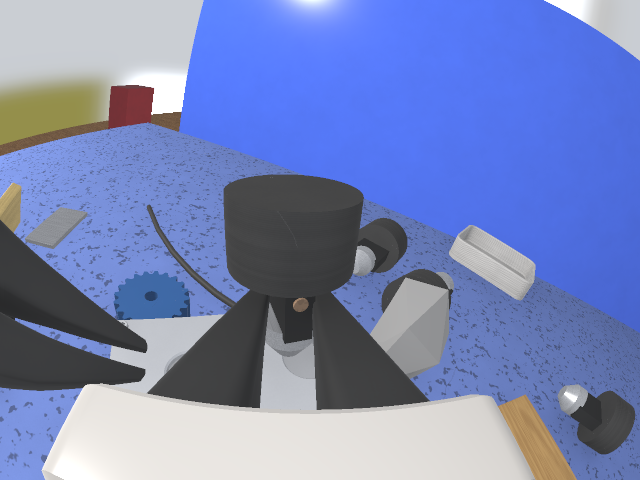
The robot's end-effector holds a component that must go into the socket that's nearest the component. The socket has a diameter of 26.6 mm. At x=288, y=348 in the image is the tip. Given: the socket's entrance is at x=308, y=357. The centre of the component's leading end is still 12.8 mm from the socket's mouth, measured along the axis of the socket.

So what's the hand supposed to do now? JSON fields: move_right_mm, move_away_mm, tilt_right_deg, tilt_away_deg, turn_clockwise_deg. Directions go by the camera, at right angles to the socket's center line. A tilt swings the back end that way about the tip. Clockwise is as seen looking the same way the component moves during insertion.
{"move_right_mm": 11.2, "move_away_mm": 6.5, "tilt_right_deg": 6, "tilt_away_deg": -7, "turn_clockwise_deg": 0}
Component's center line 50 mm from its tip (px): x=290, y=260
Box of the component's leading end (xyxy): [275, 339, 300, 356]
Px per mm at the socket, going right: 1.8
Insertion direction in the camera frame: [-0.18, 0.84, 0.51]
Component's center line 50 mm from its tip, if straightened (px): x=301, y=270
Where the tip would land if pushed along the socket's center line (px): x=285, y=362
